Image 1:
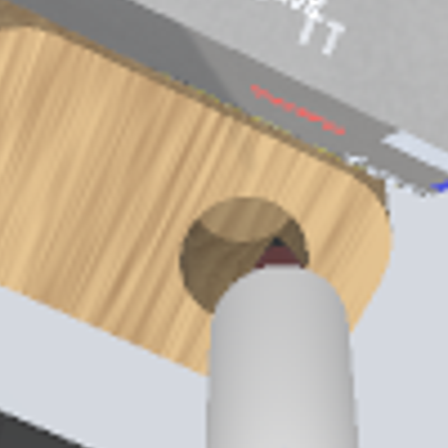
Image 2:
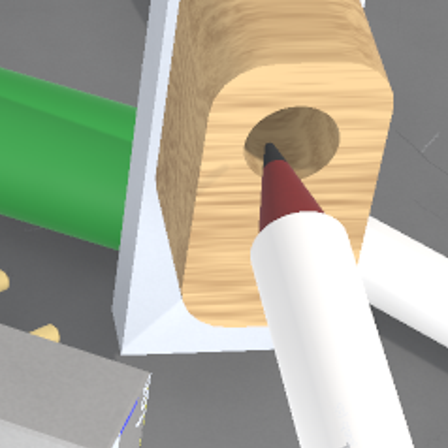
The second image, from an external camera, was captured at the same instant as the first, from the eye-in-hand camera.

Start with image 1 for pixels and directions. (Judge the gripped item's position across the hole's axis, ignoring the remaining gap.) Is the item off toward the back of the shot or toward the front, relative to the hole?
Toward the front
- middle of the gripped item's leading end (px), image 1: (277, 243)
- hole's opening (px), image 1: (243, 260)
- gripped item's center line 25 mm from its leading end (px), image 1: (278, 325)
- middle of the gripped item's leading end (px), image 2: (269, 146)
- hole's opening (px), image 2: (291, 144)
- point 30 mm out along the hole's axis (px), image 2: (326, 259)
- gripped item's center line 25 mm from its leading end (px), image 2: (296, 241)
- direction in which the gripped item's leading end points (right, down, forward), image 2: [-0.12, -0.73, 0.67]
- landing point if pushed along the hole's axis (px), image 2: (266, 134)
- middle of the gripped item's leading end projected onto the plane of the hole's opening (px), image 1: (277, 234)
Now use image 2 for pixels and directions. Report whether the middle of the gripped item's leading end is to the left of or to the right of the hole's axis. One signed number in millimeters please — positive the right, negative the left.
-4
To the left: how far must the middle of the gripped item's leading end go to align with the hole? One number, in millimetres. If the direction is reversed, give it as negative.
-4
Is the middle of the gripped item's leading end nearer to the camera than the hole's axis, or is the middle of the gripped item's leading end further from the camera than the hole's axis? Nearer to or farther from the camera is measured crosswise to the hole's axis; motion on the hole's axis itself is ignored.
nearer
